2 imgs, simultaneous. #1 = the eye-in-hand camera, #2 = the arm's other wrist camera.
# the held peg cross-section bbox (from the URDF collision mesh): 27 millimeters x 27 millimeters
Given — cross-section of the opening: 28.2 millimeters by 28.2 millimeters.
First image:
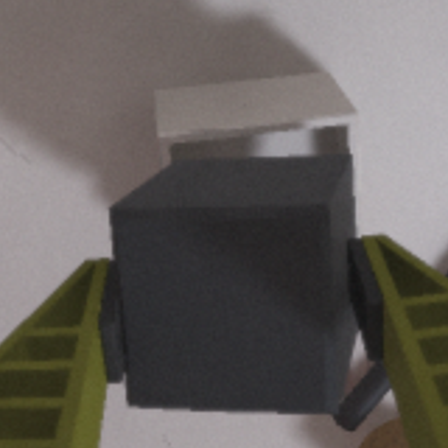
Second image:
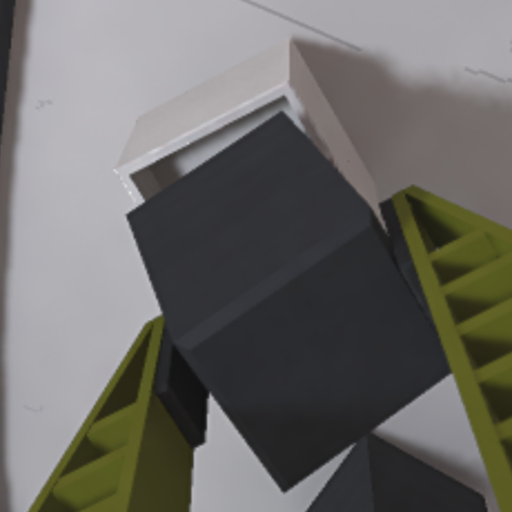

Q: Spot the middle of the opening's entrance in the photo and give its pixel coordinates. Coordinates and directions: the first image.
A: [265, 216]
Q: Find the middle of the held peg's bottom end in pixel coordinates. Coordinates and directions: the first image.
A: [269, 241]
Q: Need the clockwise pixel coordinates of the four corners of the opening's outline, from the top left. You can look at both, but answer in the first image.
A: [168, 143], [348, 123], [354, 281], [185, 302]
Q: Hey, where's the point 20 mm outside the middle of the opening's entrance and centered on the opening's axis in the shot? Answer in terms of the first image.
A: [283, 273]
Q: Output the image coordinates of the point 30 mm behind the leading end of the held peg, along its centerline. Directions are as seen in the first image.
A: [227, 306]
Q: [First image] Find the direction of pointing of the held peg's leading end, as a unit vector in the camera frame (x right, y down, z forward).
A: [0.27, -0.02, 0.96]
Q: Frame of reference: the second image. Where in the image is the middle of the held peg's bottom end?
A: [246, 225]
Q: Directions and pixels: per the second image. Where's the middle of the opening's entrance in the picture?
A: [250, 209]
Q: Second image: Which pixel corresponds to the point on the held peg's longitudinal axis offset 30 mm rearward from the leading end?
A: [318, 341]
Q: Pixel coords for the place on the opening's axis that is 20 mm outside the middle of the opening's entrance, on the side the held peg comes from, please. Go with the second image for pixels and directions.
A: [243, 275]
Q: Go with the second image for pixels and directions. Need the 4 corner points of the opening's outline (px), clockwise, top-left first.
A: [128, 175], [284, 94], [371, 243], [217, 317]
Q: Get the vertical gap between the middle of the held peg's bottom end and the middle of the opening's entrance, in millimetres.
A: 7.3 mm
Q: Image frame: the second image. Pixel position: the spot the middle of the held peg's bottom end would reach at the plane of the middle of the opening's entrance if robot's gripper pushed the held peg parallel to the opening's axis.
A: [248, 203]
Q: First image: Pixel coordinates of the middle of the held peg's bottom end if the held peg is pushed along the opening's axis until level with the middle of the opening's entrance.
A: [263, 221]
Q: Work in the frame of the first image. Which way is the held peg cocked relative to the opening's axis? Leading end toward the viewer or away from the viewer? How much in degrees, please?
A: Away, 14.1 degrees
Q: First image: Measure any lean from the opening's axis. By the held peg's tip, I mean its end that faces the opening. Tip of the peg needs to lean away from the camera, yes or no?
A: No
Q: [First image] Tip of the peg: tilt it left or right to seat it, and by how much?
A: Left by 14.0°
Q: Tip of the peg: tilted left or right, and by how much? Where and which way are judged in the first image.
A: Right by 14.0°
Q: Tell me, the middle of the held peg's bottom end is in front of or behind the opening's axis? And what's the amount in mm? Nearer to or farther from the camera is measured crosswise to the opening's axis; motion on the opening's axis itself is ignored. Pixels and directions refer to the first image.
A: Behind, 0.8 mm
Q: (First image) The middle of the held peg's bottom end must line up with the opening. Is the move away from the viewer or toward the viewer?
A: Toward
